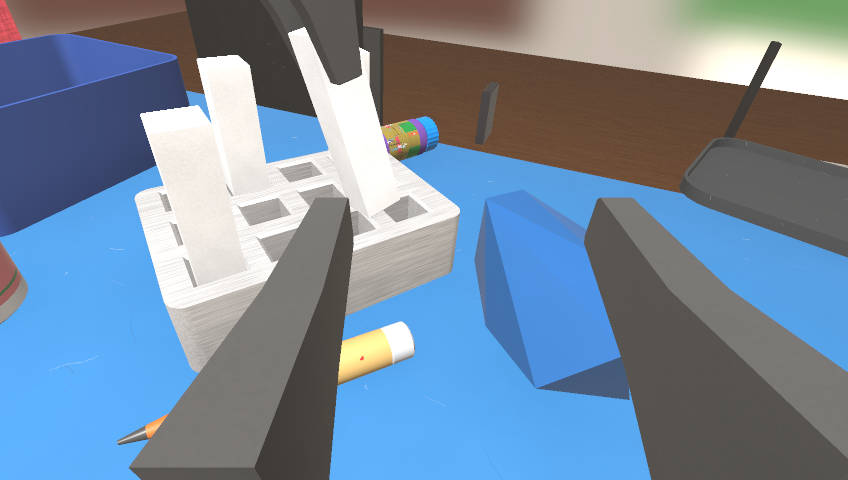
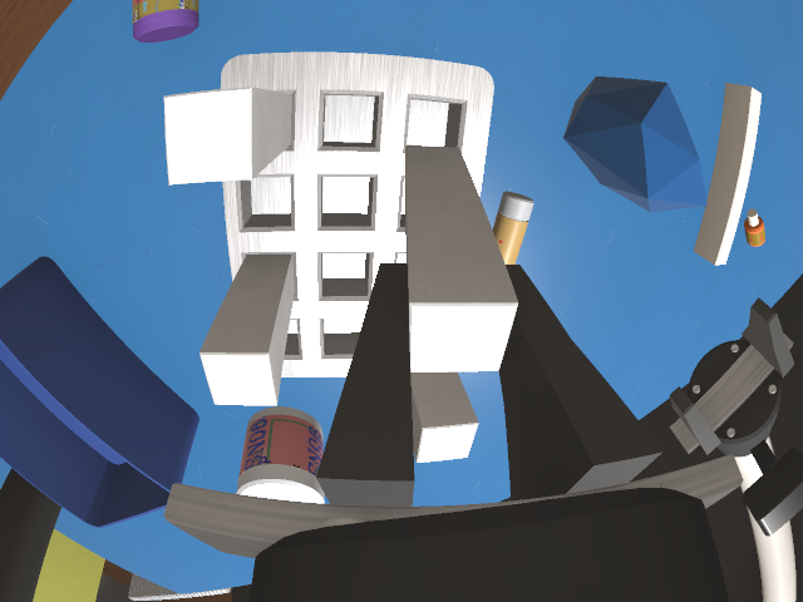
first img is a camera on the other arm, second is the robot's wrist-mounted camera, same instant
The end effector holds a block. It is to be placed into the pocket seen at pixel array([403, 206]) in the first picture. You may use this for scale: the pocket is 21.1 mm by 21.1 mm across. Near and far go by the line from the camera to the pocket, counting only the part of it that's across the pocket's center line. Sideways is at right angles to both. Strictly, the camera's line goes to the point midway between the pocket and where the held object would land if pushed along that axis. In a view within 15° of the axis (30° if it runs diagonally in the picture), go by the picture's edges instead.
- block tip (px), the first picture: x=374, y=203
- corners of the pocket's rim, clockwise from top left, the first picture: x=377, y=202, x=408, y=192, x=429, y=210, x=397, y=220
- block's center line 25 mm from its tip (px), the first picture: x=361, y=162
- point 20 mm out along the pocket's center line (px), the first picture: x=404, y=174
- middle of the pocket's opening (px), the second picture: x=435, y=126
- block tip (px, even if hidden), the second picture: x=431, y=170
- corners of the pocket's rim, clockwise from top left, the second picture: x=411, y=97, x=463, y=103, x=457, y=153, x=407, y=149
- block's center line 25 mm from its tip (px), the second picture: x=436, y=198
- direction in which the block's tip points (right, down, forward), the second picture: [0.00, -0.66, 0.75]
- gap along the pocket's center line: 6 mm
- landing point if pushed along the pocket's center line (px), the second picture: x=427, y=167
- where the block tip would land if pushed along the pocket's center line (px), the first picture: x=374, y=212
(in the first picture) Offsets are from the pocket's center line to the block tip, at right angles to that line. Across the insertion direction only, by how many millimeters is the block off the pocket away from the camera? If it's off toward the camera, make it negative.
-8 mm
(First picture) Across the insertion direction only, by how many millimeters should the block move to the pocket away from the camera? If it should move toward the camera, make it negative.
+8 mm
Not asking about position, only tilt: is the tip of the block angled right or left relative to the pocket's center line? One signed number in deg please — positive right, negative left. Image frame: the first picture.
+15
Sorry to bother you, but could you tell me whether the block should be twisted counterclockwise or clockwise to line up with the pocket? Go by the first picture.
Clockwise
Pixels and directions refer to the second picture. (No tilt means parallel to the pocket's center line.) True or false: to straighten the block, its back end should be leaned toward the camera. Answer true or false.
false
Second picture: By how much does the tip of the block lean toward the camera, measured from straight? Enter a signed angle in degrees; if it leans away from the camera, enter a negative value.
-3°
